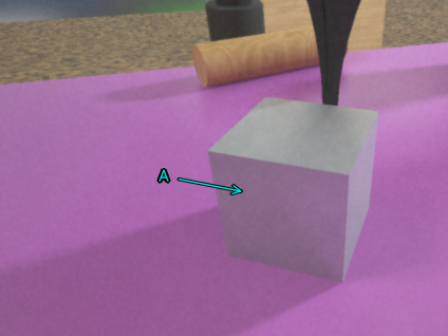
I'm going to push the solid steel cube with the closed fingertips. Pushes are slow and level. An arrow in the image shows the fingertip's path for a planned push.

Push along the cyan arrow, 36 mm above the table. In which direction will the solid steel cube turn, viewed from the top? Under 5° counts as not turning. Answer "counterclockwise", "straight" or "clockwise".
counterclockwise

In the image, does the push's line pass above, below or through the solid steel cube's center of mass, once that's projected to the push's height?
Below it

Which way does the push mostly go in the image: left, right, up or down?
right
